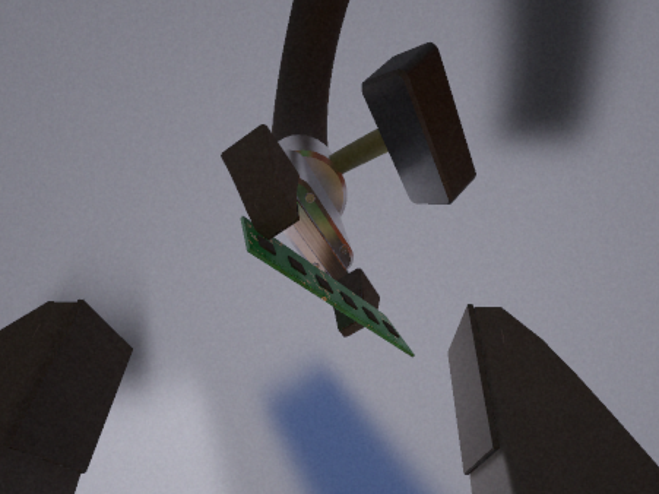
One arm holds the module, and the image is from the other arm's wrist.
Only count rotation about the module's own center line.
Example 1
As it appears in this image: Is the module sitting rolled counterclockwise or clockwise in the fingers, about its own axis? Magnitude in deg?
counterclockwise, 17°
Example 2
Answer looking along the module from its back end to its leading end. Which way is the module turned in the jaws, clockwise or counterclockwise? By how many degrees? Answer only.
clockwise, 17°
